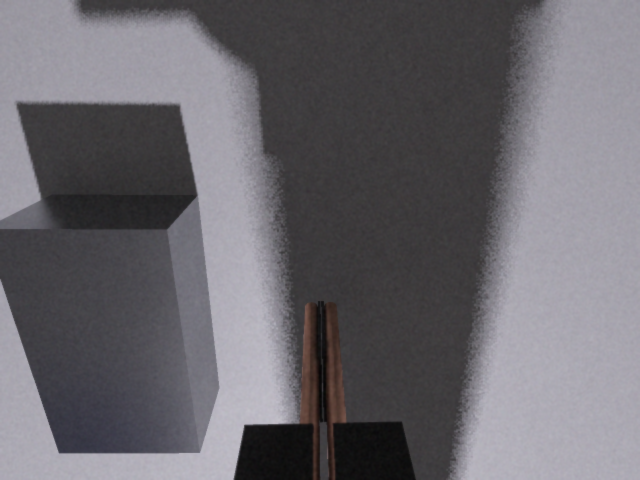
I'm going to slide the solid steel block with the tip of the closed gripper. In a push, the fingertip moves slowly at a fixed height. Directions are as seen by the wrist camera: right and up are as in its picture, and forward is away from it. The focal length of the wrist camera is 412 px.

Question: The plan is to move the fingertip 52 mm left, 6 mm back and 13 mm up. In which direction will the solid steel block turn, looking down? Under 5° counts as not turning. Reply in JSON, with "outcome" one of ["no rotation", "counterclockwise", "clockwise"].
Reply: {"outcome": "counterclockwise"}

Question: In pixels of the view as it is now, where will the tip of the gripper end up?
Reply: [151, 292]

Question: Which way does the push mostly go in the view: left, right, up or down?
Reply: left

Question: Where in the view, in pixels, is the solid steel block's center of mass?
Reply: [127, 325]

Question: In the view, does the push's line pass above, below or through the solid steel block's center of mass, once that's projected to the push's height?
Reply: Above it

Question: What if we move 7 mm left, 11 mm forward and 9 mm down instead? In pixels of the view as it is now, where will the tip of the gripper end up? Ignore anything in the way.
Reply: [299, 349]

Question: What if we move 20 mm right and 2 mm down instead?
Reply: [384, 336]

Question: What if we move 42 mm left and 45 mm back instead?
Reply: [121, 377]
